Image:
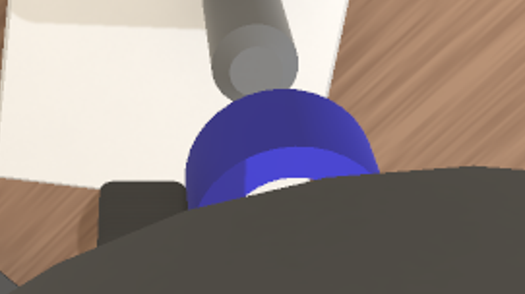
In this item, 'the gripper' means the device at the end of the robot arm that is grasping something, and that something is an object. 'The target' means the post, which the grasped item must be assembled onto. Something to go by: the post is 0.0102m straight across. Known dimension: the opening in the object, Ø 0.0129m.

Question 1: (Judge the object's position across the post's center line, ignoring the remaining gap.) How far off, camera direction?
1.9 mm too far from the camera.

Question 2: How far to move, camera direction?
1.9 mm toward the camera.

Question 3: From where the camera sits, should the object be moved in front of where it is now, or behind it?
in front
